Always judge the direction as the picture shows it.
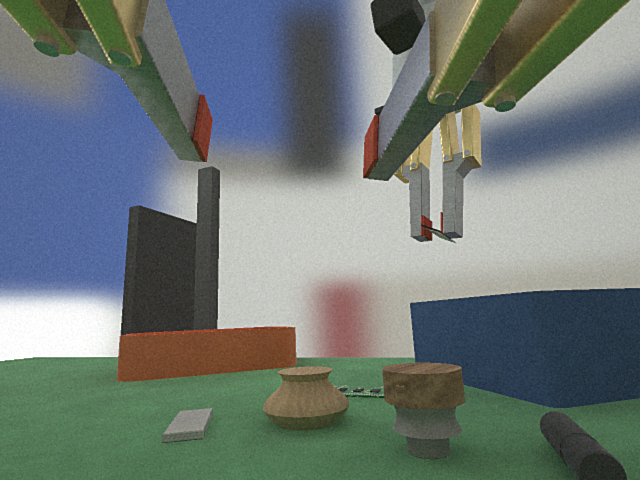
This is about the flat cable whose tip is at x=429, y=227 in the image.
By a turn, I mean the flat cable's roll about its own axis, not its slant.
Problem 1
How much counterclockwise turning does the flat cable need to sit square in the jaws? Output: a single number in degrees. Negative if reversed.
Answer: 25.0
